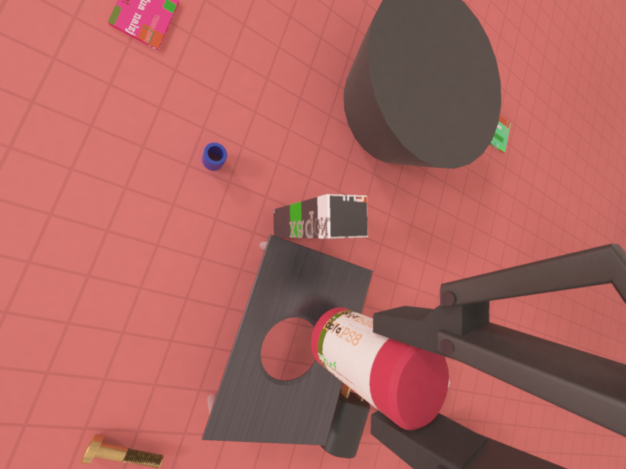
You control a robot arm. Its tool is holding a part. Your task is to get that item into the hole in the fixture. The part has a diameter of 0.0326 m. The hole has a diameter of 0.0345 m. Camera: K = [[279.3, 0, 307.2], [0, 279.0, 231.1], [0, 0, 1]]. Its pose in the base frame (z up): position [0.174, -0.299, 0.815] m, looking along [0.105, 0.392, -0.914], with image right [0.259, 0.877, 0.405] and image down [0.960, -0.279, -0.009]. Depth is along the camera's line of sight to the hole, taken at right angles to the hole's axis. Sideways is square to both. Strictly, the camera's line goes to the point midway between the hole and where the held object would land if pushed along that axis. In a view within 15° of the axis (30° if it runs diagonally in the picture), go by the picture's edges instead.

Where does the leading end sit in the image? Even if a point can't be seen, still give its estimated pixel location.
(334, 336)

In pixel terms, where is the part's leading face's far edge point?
(350, 350)

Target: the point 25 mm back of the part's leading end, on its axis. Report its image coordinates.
(364, 353)

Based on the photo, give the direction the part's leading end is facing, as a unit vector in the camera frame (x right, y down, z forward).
[-0.48, 0.01, 0.88]

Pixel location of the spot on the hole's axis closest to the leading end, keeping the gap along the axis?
(297, 355)

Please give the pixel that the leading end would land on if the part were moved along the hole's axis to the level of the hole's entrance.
(327, 331)

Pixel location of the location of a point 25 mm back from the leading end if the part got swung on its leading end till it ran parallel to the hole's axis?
(361, 354)

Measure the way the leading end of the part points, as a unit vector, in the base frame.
[-0.02, -0.08, -1.00]

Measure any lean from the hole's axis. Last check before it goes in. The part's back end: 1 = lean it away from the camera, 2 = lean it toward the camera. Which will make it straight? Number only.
2

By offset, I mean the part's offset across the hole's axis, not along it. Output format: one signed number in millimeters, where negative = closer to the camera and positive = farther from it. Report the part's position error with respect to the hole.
11.9

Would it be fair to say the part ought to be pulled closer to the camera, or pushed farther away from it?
pulled

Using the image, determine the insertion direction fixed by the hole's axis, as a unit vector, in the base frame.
[0.00, 0.00, -1.00]

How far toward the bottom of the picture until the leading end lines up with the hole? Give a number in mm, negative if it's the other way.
19.9

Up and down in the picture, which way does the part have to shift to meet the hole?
Down

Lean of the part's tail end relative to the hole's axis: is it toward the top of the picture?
yes

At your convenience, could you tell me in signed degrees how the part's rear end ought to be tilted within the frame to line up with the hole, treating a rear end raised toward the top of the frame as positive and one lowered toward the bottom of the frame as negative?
-3°
